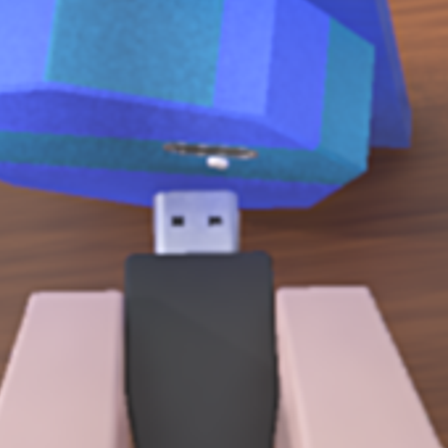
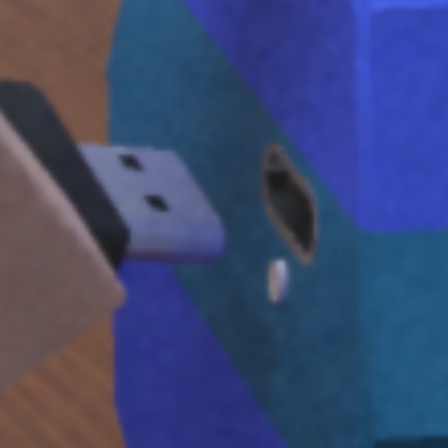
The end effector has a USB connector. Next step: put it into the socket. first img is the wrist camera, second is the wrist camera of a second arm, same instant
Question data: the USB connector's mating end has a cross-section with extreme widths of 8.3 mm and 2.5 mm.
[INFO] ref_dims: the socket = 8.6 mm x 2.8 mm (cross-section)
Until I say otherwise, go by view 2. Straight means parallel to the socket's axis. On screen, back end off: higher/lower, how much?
Higher, 6.0°

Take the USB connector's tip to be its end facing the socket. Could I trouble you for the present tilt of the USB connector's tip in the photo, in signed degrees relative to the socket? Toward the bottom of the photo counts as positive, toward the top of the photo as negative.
+6.0°

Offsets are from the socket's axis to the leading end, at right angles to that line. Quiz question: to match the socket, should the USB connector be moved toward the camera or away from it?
Toward it

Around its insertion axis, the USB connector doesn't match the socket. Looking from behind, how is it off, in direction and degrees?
Clockwise by 11.6°

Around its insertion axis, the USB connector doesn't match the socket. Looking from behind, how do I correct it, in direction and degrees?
Counter-clockwise by 11.6°

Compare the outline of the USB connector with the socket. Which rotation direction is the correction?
Counterclockwise

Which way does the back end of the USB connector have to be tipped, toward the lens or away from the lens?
Away from the lens

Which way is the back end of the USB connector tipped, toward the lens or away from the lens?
Toward the lens

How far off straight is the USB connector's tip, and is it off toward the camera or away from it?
13.7°, away from the camera
